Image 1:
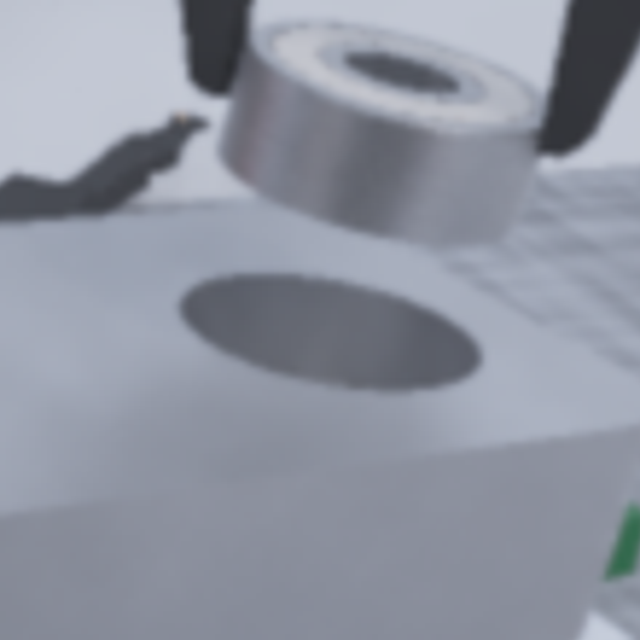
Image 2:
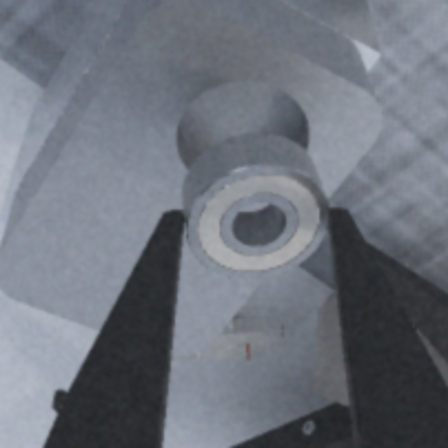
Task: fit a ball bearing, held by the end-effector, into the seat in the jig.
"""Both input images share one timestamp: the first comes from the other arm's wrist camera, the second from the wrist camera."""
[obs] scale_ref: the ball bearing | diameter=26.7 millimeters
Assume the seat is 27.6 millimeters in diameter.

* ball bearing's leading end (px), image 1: (364, 182)
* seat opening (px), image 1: (328, 328)
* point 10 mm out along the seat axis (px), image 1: (353, 225)
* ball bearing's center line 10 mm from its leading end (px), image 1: (401, 73)
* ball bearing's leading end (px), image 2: (250, 191)
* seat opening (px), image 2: (243, 139)
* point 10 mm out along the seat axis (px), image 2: (246, 168)
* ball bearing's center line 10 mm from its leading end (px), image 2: (259, 224)
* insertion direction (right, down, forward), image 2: [-0.08, -0.51, 0.86]
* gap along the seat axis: 0.015 m
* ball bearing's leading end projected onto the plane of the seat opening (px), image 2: (246, 146)
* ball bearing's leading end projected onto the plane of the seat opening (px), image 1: (326, 336)
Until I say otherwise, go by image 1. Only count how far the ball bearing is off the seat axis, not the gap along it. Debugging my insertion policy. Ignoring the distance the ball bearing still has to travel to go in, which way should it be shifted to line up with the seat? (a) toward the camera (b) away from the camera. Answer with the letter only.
b
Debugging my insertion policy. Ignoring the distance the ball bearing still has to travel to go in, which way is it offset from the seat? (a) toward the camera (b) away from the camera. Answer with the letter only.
a
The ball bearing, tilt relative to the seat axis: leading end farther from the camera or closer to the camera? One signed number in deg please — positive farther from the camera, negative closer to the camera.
1.1
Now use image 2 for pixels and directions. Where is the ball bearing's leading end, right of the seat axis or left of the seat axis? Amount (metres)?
0.000 m
